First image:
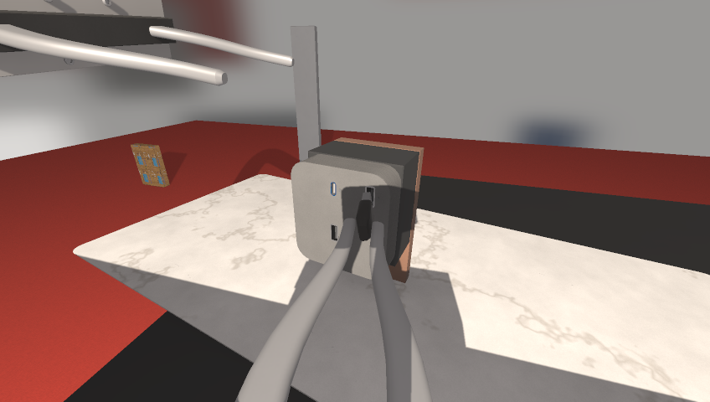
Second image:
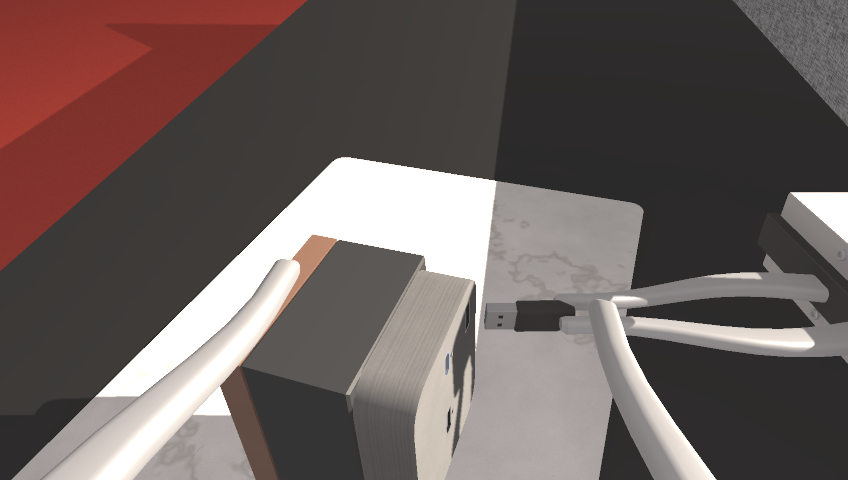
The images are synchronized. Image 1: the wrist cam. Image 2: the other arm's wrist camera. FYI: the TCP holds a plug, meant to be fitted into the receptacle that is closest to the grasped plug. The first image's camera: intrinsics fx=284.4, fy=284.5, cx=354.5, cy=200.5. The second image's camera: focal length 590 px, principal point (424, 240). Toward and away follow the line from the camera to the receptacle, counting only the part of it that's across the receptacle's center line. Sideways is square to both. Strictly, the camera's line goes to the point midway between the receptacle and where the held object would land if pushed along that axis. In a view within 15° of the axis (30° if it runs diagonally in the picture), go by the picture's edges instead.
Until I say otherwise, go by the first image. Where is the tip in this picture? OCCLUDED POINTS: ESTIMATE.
(368, 201)
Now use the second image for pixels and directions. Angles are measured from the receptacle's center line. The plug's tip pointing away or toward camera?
toward
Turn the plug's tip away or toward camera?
away
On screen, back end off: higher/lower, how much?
Higher, 13°
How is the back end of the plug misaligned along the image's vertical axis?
Tilted up
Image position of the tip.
(485, 316)
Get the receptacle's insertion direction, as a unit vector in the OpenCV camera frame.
[-0.94, -0.17, 0.29]
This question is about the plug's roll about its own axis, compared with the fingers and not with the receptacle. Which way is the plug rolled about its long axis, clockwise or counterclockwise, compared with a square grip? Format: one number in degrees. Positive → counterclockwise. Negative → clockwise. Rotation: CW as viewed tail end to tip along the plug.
14
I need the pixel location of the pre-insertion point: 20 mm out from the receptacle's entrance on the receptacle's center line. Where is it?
(516, 327)
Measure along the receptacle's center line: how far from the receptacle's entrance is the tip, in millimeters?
7.0 mm
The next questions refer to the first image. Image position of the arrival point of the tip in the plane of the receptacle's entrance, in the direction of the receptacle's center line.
(372, 196)
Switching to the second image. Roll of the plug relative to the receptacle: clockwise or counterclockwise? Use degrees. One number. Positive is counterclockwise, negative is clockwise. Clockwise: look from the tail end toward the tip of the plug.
9
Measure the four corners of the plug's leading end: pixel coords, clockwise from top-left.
(486, 302), (486, 312), (484, 329), (483, 320)
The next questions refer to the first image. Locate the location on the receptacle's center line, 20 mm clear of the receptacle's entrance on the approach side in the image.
(355, 209)
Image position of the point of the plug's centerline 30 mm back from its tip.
(364, 227)
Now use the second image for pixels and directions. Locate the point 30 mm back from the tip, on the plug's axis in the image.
(560, 315)
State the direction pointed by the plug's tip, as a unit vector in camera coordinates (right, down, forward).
[-1.00, 0.01, 0.00]
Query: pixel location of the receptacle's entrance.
(467, 316)
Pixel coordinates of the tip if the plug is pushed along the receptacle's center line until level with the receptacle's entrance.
(468, 312)
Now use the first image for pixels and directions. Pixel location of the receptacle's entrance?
(369, 196)
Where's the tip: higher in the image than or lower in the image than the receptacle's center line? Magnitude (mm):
Lower, 1.2 mm
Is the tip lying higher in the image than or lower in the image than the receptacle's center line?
Lower
